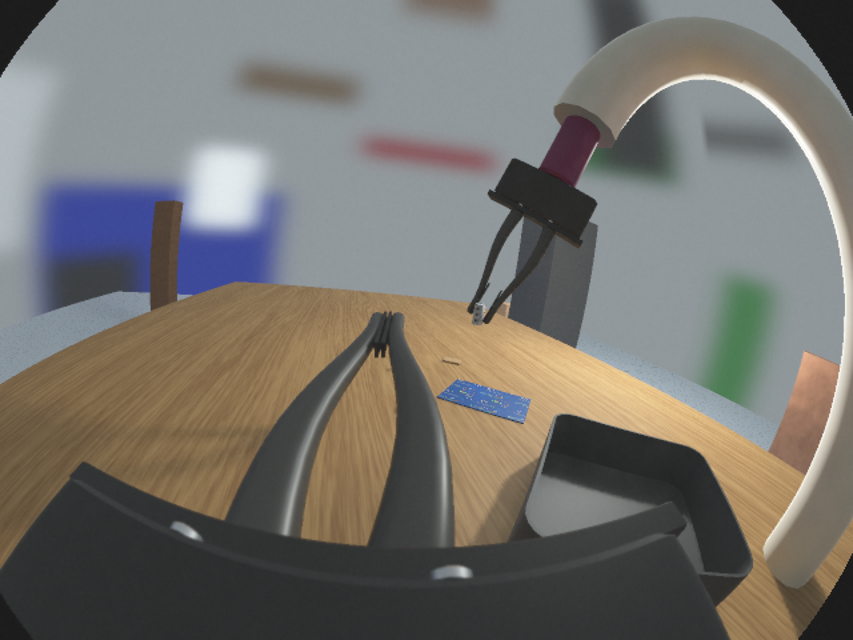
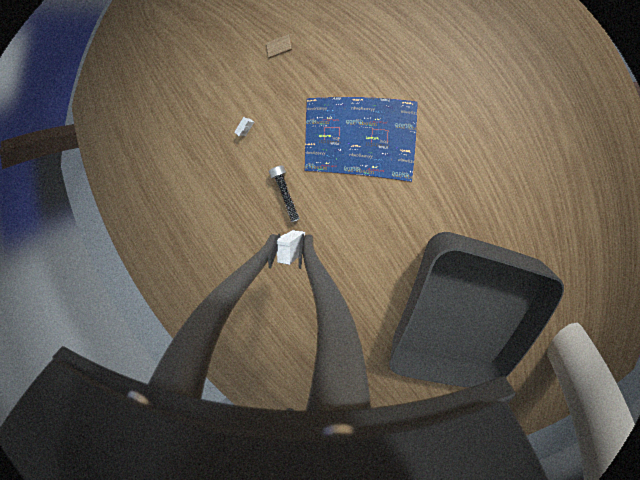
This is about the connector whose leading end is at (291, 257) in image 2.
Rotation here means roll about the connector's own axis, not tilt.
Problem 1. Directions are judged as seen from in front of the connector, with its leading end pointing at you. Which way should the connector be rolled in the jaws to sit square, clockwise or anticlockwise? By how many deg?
clockwise, 21 degrees
